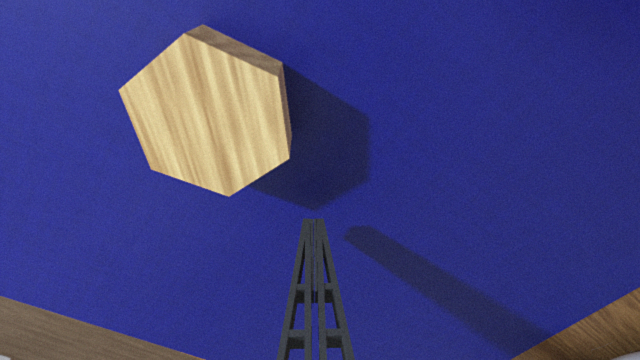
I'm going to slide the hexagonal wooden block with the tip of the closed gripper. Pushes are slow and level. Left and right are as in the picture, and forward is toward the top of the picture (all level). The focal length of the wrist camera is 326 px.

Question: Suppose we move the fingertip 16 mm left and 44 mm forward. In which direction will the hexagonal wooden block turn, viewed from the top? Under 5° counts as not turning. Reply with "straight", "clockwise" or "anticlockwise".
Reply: anticlockwise

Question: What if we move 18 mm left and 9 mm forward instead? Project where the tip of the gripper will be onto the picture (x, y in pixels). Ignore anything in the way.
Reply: [265, 209]

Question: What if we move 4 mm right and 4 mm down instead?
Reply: [322, 219]

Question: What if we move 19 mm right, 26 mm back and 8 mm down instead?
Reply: [353, 257]

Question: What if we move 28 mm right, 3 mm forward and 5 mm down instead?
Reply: [382, 210]

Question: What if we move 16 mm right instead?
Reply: [353, 225]
